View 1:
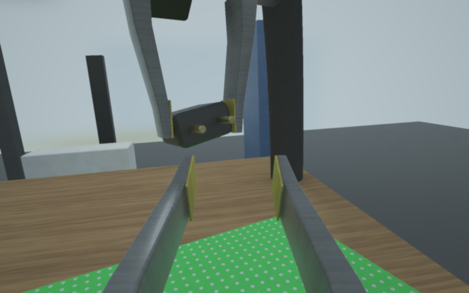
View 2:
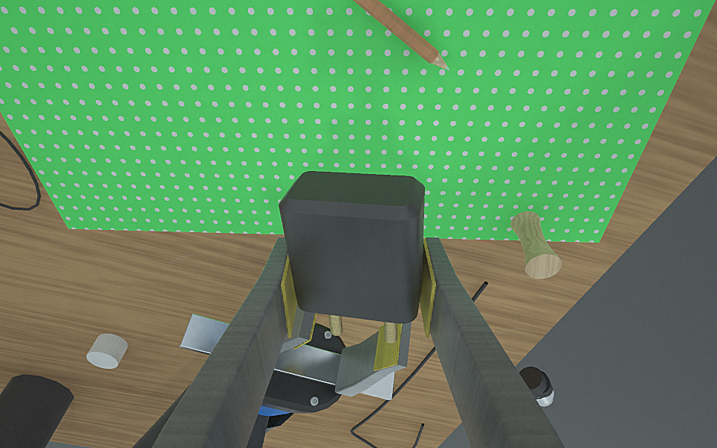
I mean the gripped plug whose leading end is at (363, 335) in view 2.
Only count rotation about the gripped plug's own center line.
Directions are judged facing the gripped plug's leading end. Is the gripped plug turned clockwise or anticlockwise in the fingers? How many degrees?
13° anticlockwise
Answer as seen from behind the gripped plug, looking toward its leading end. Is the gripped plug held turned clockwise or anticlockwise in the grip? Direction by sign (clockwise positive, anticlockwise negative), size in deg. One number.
13
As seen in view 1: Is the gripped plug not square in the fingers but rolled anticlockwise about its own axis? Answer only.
yes
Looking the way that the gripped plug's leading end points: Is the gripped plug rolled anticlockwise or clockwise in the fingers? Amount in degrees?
13° clockwise
